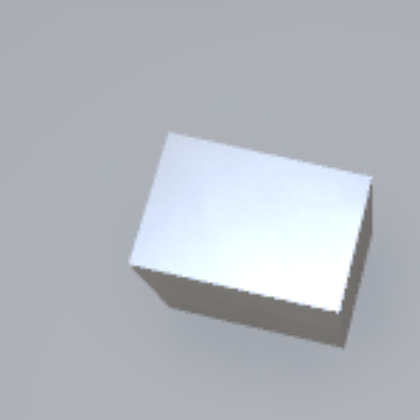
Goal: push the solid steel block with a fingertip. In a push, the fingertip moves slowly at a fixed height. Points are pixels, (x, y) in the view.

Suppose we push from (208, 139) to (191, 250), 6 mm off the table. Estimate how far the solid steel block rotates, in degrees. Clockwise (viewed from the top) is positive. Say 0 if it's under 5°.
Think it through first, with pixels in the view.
In the view, it goes mostly down.
The center of mass is at (262, 248). Projected to the push's height, it's at (270, 267).
The push's line passes left of the center of mass.
Pushing down, left of the center of mass, turns it counterclockwise.
Answer: -39
